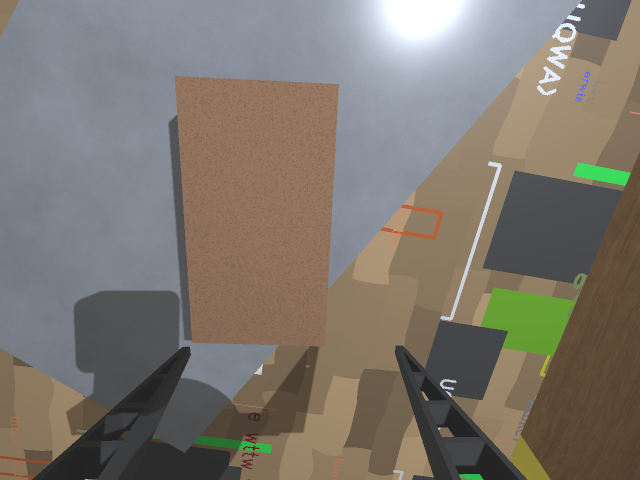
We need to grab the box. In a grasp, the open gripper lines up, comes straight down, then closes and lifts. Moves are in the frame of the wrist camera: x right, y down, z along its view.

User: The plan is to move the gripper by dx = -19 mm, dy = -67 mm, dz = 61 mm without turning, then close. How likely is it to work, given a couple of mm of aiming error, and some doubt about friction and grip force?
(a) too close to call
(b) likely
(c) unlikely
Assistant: b
